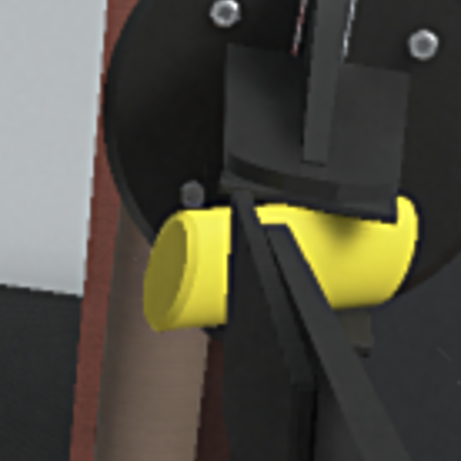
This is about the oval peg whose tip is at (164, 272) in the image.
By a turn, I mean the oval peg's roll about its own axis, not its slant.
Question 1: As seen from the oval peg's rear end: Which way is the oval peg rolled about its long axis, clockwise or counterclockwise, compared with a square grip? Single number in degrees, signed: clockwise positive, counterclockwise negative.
-10

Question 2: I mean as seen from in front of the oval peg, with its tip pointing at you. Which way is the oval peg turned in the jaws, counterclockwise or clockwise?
Clockwise
